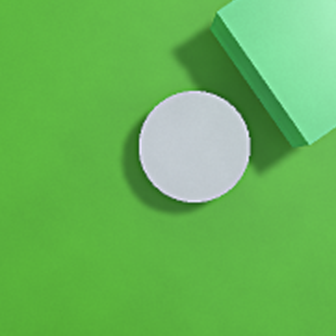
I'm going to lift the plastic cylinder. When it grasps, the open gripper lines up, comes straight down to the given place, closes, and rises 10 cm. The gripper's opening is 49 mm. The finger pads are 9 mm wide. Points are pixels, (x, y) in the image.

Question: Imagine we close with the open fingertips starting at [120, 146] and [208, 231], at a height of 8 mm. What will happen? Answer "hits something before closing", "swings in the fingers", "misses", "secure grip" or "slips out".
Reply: slips out
